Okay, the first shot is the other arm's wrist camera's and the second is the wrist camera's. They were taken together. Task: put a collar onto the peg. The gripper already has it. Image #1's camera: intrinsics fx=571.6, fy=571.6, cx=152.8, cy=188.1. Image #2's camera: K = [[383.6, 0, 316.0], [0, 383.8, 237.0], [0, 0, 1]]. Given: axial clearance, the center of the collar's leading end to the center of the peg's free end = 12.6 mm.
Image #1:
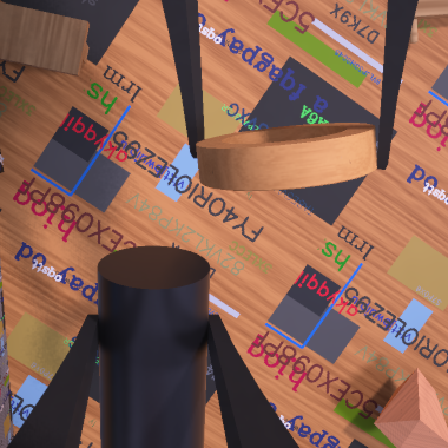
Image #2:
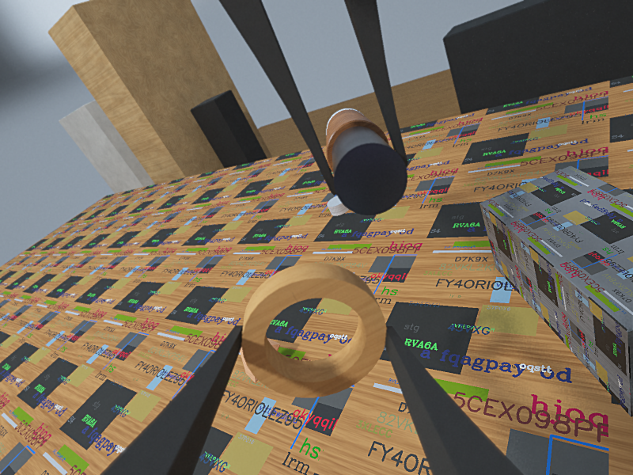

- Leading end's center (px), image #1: [285, 172]
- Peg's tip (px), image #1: [153, 265]
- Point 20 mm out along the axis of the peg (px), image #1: [154, 177]
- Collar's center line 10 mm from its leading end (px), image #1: [282, 137]
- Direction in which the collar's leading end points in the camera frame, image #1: [0.12, 0.98, 0.17]
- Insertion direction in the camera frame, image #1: [-0.01, 0.97, 0.25]
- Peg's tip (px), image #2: [370, 180]
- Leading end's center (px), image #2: [312, 322]
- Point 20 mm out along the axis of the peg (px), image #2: [377, 196]
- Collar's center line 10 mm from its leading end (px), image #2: [315, 340]
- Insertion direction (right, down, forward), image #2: [0.03, -0.36, 0.93]
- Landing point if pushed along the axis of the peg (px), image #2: [313, 304]
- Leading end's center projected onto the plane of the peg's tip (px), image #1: [282, 216]
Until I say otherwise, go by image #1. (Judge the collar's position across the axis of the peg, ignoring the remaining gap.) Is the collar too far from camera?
Yes
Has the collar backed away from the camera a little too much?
Yes
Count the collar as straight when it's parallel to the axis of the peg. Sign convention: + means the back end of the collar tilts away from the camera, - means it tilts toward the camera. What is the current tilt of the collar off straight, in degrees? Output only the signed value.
+4
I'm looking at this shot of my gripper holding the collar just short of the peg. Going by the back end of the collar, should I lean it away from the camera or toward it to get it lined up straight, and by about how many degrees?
Toward the camera, 4°
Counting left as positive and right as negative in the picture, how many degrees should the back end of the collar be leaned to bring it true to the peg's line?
-8°
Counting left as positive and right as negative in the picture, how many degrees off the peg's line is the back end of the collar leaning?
8°
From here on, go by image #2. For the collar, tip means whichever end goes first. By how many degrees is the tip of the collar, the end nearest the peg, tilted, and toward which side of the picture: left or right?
8° to the left
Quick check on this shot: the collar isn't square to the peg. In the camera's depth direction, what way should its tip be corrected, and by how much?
Away from the camera, 2°
